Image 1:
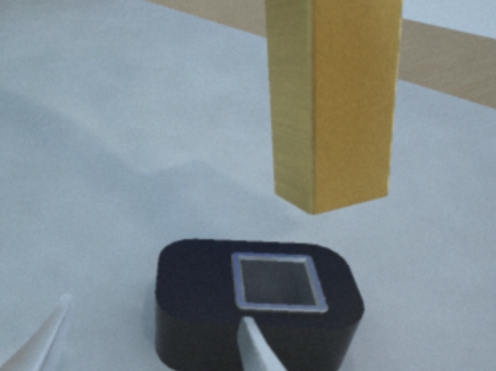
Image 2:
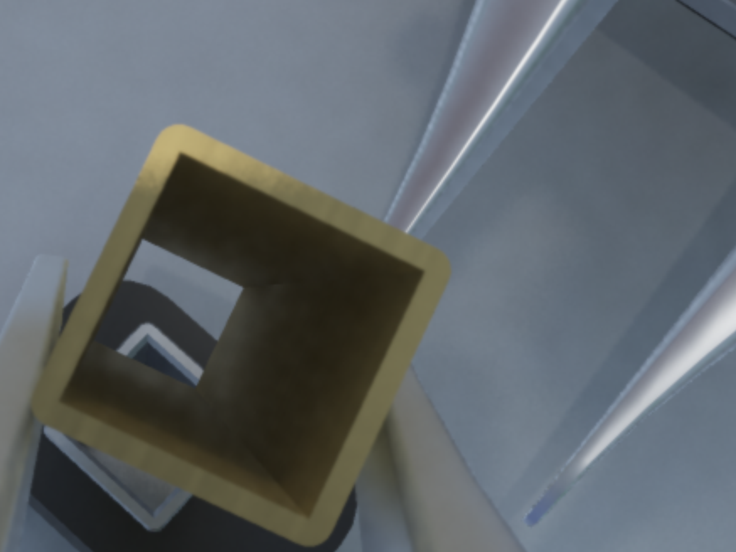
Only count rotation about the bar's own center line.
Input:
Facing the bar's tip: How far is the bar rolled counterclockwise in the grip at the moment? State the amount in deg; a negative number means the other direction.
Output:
18

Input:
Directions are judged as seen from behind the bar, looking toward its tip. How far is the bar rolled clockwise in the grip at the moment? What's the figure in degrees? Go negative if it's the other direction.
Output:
18
